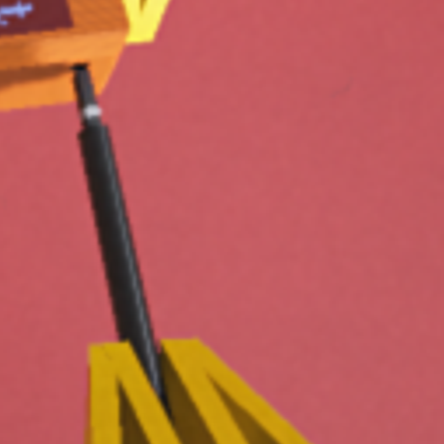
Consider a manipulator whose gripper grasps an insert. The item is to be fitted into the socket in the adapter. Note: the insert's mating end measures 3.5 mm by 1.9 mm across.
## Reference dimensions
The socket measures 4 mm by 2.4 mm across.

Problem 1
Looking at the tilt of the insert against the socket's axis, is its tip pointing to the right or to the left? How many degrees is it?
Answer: right, 2 degrees
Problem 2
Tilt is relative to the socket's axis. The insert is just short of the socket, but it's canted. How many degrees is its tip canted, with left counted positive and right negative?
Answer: -2°
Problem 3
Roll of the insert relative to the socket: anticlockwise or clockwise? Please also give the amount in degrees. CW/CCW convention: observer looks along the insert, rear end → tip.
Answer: Hard to tell from this view: somewhere between 50 degrees clockwise and 9 degrees anticlockwise. A closer look or another angle would help.
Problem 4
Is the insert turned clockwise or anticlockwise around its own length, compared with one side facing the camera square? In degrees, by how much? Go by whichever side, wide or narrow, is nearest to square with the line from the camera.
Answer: Unclear from this view: somewhere between 56 degrees clockwise and 3 degrees anticlockwise. A closer look or another angle would help.
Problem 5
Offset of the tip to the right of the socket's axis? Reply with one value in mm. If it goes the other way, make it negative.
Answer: 0.0
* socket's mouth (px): (79, 67)
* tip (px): (80, 73)
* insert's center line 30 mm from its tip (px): (136, 343)
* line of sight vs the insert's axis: 75 degrees
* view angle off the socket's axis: 76 degrees
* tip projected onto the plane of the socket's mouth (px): (79, 67)
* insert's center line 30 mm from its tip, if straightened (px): (146, 342)
